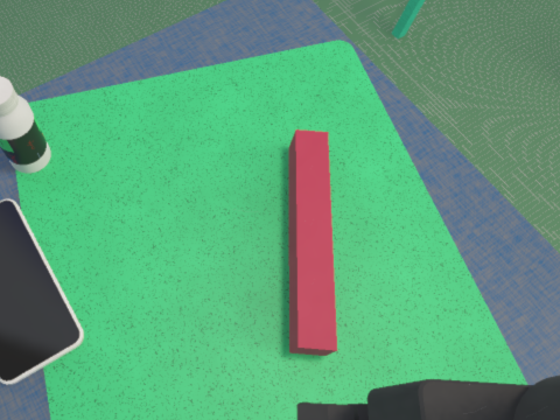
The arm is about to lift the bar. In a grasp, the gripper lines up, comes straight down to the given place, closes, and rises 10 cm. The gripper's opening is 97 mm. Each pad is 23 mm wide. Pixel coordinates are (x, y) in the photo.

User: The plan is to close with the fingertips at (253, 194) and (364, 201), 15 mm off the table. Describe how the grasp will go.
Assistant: It's held firmly, and lifts cleanly.
